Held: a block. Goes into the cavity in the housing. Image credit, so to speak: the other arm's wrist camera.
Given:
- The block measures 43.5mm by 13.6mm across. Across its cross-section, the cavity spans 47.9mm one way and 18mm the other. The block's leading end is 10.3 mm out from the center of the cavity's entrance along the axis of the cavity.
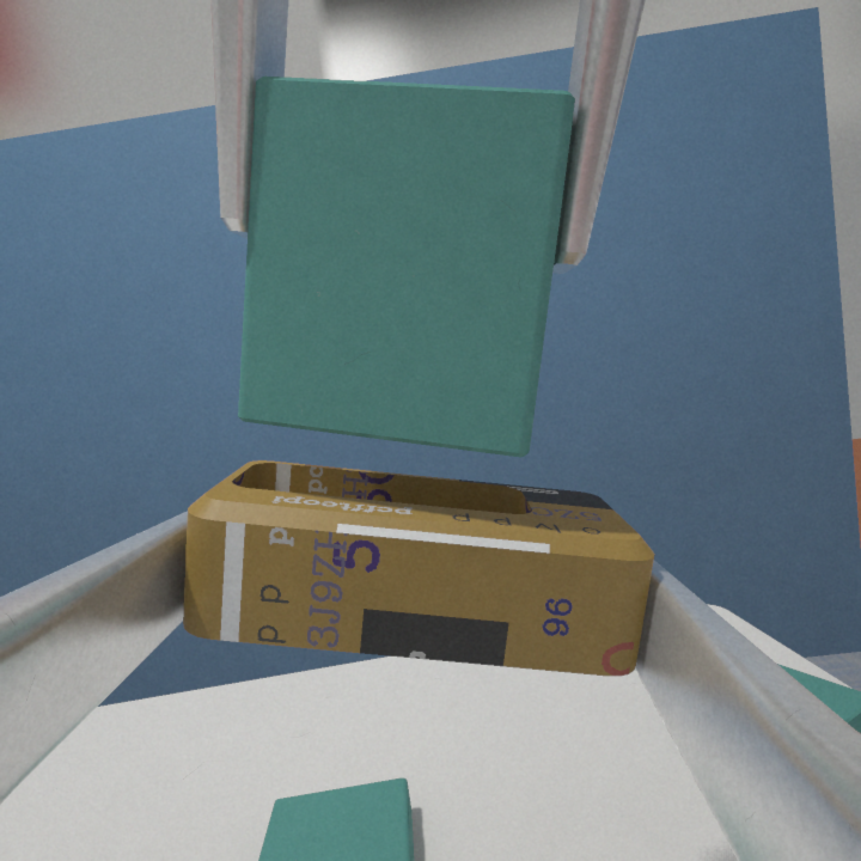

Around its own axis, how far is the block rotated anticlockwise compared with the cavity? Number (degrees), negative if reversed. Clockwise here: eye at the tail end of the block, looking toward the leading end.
-9
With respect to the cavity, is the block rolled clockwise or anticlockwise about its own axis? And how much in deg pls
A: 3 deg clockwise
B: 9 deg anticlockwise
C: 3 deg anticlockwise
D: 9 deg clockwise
D
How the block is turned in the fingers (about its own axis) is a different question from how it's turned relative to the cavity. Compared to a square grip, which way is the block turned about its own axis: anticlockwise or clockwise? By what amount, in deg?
6 deg clockwise
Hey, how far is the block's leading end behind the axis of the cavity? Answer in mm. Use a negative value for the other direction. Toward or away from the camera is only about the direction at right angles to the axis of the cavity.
-7
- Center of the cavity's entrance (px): (385, 486)
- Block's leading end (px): (386, 432)
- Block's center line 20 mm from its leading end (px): (398, 301)
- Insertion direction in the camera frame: [-0.10, 0.98, 0.16]
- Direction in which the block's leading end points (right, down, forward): [-0.10, 0.98, 0.16]
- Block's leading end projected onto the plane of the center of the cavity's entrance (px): (380, 496)
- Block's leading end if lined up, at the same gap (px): (391, 426)
